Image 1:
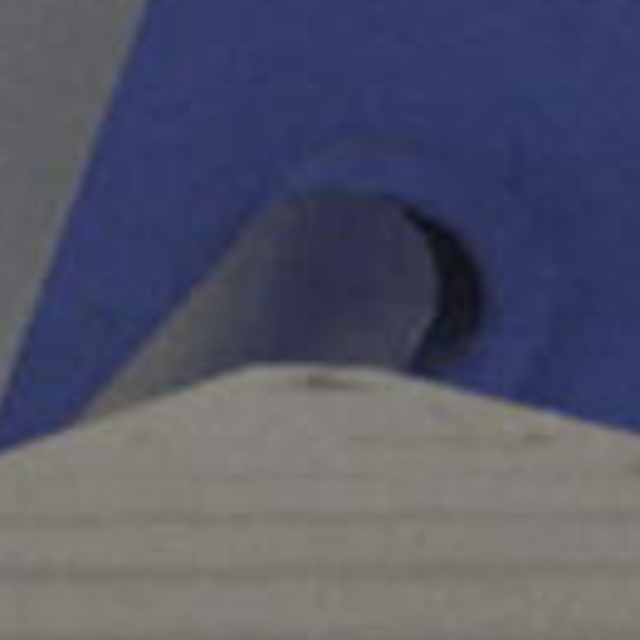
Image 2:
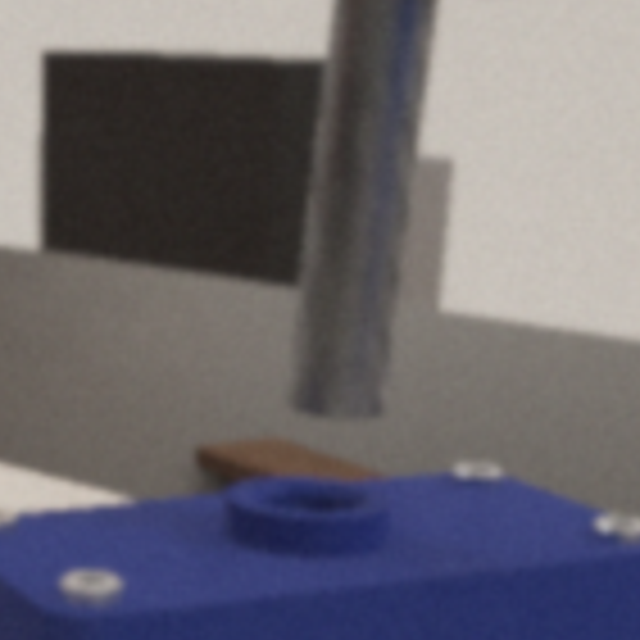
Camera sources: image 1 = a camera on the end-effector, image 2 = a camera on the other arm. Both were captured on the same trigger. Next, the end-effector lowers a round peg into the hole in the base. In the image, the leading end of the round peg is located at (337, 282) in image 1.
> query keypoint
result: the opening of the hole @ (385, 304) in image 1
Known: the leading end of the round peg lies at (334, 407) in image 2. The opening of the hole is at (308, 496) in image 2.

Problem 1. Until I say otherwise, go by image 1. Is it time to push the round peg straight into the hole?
No. Tilt the round peg's tail end 3 deg left, pivoting on its tip. Shift the round peg 3.8 mm down in the image. Then slide it straight in.
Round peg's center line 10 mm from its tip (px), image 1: (295, 342)
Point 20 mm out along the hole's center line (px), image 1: (286, 429)
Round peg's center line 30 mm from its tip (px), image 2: (373, 102)
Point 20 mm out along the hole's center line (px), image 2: (323, 300)
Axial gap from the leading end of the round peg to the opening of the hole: 8.7 mm
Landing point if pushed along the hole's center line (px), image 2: (327, 490)
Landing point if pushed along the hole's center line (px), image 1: (377, 238)
